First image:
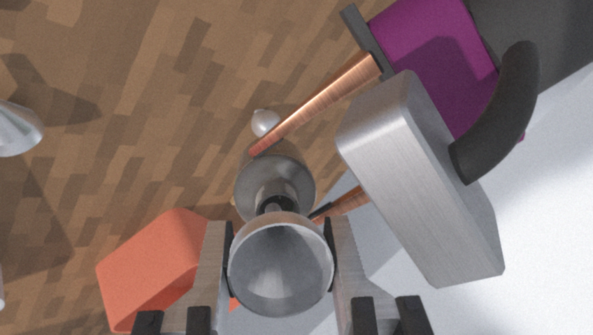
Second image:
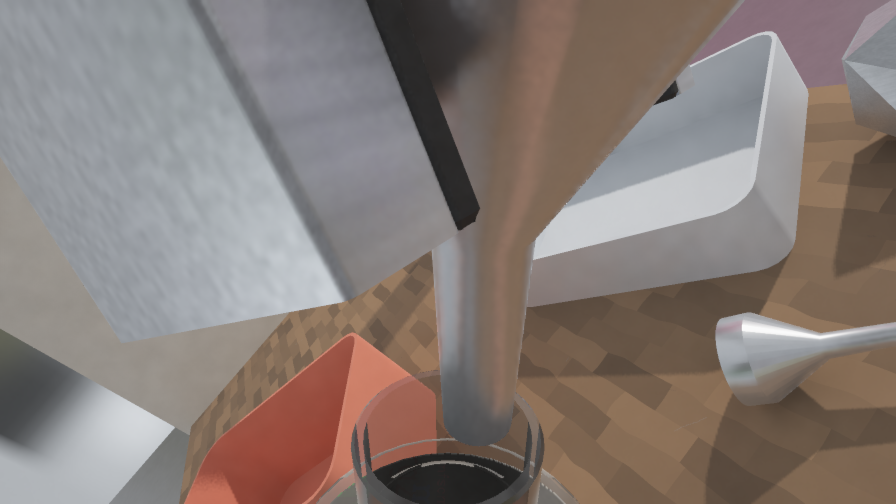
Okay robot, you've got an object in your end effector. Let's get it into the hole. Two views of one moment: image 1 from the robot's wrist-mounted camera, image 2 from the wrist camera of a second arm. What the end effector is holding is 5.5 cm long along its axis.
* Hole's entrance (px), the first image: [278, 213]
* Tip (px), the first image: [273, 210]
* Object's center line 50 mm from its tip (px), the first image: [280, 265]
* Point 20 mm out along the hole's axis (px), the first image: [280, 231]
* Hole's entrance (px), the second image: [447, 432]
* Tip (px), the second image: [477, 418]
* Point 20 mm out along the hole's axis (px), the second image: [447, 280]
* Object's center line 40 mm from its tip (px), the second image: [489, 33]
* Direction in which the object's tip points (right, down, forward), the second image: [0.01, 0.87, 0.50]
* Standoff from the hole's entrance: 1.4 mm
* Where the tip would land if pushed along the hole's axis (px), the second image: [476, 427]
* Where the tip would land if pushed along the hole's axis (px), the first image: [272, 209]

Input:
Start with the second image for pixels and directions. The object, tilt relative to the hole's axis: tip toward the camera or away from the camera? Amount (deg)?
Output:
0°

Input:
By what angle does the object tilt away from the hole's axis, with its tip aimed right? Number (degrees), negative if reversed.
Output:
0

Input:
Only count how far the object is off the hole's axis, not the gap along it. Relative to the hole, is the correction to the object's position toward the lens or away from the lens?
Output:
Toward the lens
